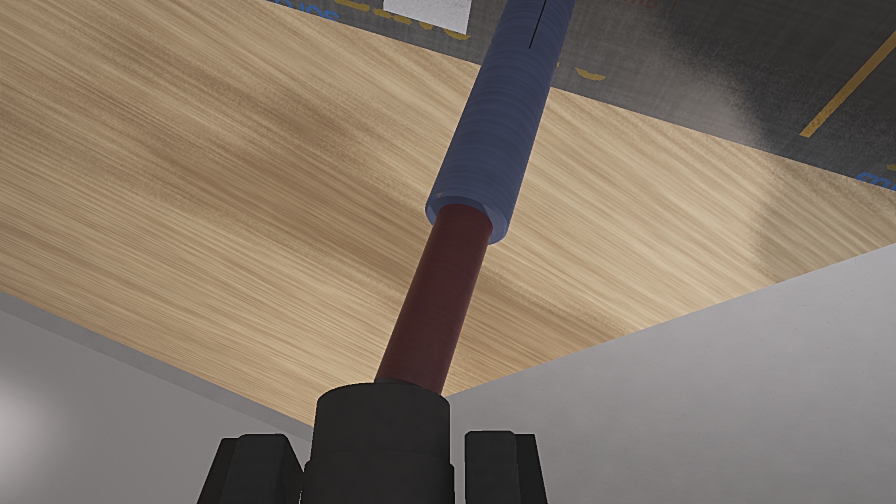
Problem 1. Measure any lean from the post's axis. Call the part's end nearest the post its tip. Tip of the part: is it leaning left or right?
Left.

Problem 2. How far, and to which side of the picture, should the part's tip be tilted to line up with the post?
16° to the right

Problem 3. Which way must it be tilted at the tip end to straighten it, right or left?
right

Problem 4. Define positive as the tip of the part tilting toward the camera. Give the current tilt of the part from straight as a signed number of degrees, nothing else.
-3

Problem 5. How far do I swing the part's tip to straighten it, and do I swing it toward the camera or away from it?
3°, toward the camera

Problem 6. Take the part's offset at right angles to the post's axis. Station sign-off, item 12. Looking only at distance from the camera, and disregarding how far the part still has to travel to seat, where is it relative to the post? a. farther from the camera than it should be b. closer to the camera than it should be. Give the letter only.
b

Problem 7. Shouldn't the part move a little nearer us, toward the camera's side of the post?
No

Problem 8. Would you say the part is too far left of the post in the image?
Yes
